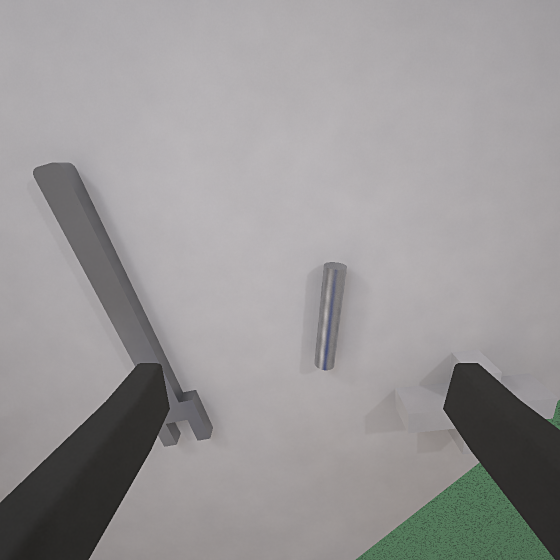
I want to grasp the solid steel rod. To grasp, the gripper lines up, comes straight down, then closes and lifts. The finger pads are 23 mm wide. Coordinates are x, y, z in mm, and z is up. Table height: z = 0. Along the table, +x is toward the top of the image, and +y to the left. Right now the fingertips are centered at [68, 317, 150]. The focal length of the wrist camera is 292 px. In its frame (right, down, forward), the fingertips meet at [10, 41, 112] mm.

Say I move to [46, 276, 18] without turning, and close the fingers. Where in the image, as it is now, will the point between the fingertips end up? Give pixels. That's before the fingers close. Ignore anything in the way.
[343, 294]

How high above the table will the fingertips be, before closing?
18 mm

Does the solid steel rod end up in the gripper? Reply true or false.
false

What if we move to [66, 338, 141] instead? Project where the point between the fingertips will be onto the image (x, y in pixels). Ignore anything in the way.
[256, 377]

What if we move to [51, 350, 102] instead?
[240, 351]

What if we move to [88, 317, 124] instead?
[303, 310]

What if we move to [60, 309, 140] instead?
[324, 386]

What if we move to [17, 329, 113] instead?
[278, 413]

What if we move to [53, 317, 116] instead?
[300, 365]

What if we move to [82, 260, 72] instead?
[390, 278]
